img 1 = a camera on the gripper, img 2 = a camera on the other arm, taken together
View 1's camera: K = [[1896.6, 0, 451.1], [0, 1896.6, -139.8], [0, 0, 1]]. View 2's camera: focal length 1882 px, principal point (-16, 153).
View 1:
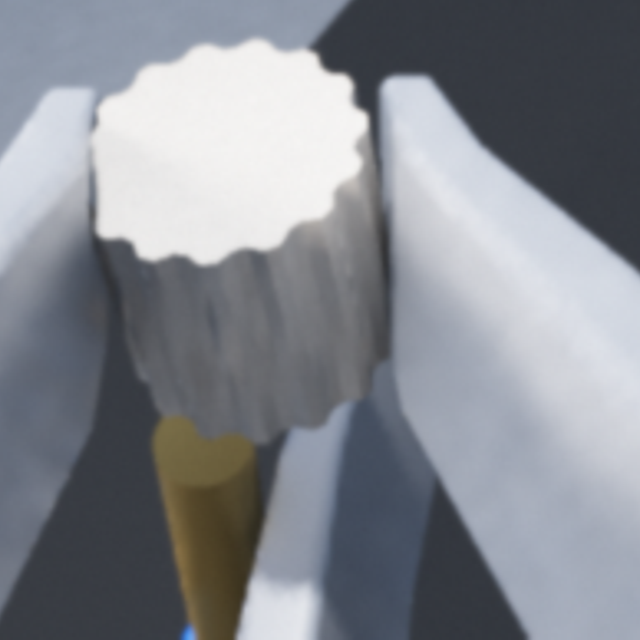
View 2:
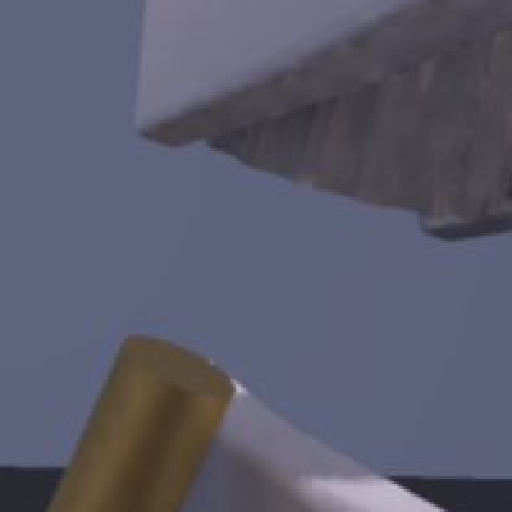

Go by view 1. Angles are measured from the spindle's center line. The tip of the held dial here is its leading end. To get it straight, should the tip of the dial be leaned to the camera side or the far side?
Lean it 7.6° to the far side.
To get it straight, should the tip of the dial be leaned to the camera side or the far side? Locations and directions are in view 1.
Lean it 7.6° to the far side.
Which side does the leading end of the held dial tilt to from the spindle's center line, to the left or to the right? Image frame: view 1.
Right
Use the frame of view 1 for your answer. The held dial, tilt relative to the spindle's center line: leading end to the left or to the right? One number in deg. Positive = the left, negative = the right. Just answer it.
-5.3
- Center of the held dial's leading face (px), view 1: (269, 326)
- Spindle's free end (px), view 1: (203, 440)
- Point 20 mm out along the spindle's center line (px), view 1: (182, 318)
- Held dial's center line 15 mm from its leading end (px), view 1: (236, 206)
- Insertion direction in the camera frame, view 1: [-0.01, 0.71, 0.71]
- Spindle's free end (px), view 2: (179, 365)
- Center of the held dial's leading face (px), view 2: (346, 170)
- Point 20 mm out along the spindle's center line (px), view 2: (292, 116)
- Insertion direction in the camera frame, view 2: [-0.37, 0.89, 0.25]
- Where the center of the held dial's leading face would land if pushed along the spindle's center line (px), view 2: (250, 377)
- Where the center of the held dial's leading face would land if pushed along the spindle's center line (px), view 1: (280, 430)
